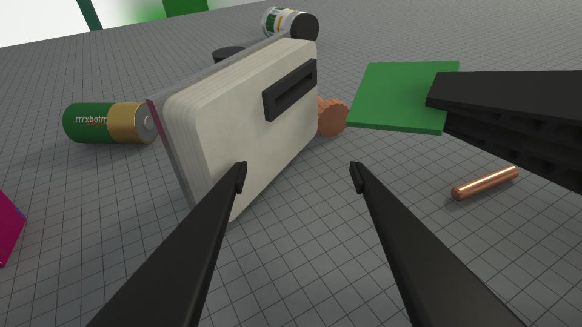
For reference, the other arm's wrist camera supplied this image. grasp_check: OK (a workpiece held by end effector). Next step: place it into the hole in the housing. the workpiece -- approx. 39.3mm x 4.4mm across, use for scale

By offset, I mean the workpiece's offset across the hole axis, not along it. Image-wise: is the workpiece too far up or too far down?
Too far up
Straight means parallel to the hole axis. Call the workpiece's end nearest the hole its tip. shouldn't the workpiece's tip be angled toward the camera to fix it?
yes
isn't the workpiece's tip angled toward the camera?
no
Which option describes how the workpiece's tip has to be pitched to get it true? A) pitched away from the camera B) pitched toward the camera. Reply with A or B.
B
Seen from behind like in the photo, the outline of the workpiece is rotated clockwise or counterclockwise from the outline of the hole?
counterclockwise
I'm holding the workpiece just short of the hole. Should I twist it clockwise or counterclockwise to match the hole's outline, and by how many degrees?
Clockwise, 26 degrees.
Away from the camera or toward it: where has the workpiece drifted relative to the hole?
Away from it
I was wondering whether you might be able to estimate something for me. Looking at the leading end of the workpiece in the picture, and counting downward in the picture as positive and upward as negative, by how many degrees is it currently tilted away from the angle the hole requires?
+8°
